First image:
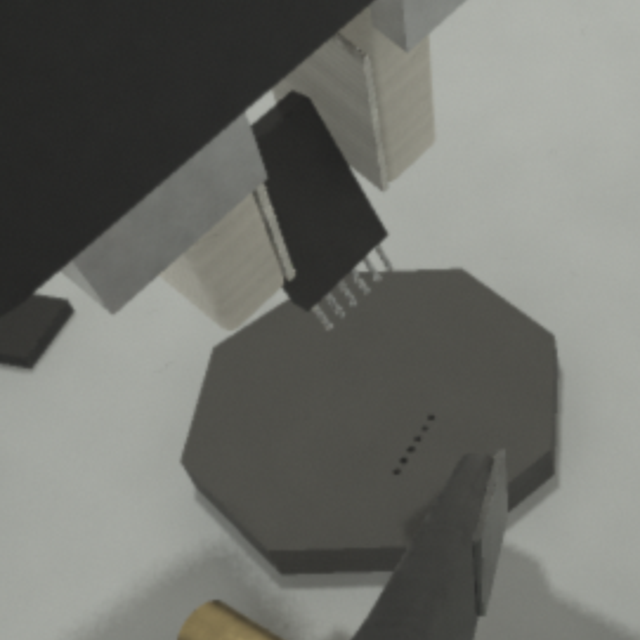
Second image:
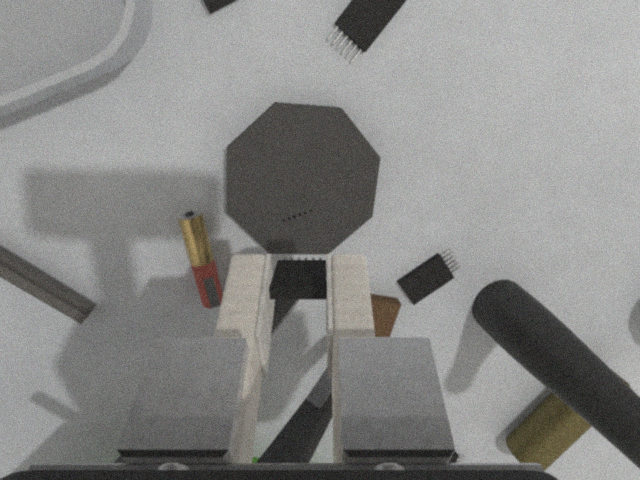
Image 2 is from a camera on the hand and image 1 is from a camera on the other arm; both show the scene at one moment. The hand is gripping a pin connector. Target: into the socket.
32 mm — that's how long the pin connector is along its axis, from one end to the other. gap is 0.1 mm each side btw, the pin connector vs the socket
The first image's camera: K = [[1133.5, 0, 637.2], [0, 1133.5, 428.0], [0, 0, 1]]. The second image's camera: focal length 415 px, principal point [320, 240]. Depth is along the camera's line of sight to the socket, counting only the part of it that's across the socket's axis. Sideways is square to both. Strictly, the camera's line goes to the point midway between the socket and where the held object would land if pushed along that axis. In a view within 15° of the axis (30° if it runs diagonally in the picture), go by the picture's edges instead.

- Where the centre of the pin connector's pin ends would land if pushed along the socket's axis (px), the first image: [412, 461]
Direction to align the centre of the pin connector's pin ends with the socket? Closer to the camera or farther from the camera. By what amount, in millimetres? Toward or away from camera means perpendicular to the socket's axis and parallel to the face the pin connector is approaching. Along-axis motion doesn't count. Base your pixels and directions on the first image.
Farther, 3.6 mm
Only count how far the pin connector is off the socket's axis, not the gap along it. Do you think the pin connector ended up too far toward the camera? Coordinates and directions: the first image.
Yes
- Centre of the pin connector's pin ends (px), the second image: [302, 258]
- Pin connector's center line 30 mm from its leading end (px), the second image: [298, 291]
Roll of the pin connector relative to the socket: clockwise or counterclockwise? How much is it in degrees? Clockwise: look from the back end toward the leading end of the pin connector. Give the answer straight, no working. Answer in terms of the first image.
Clockwise, 18 degrees
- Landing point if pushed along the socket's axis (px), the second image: [290, 221]
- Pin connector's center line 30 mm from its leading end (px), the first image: [259, 142]
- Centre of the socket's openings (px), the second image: [297, 215]
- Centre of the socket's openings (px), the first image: [414, 444]
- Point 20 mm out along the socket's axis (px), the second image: [303, 231]
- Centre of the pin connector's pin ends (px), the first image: [360, 297]
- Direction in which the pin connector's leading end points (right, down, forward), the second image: [0.00, -0.27, 0.96]
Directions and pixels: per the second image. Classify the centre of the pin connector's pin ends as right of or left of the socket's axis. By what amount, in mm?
Left, 3.5 mm
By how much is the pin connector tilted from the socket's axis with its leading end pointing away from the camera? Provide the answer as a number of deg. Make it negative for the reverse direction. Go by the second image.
9
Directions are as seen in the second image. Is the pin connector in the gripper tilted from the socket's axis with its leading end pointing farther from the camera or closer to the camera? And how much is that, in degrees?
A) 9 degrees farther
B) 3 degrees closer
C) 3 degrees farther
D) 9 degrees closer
A
